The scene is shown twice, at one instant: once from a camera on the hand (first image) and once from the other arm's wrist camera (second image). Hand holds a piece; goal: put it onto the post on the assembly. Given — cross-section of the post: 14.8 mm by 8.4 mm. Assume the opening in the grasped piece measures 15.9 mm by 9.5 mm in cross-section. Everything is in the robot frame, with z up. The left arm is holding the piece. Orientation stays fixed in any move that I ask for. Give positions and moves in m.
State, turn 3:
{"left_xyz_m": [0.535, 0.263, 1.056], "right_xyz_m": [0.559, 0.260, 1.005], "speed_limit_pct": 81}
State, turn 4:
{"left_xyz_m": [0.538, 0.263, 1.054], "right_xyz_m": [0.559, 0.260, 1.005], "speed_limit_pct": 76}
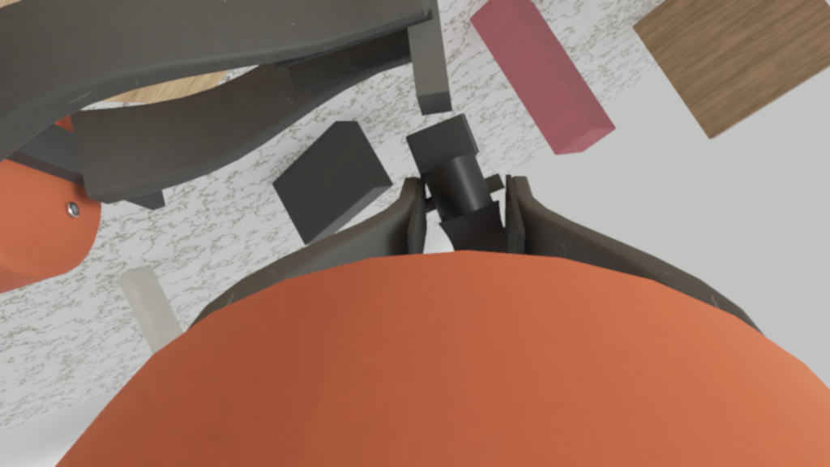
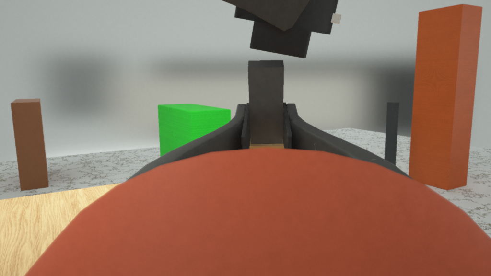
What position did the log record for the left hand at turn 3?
[0.535, 0.263, 1.056]
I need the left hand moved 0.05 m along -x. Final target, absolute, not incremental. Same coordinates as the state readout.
[0.488, 0.263, 1.054]
